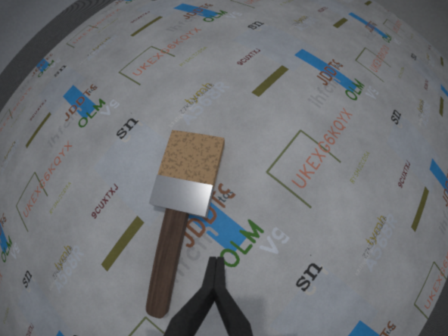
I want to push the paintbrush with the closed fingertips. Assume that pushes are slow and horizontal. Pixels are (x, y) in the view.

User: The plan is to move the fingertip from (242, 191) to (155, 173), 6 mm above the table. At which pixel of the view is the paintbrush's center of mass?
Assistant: (179, 205)

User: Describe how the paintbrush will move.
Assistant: It slides, and turns counterclockwise by about 35° (seen from above).
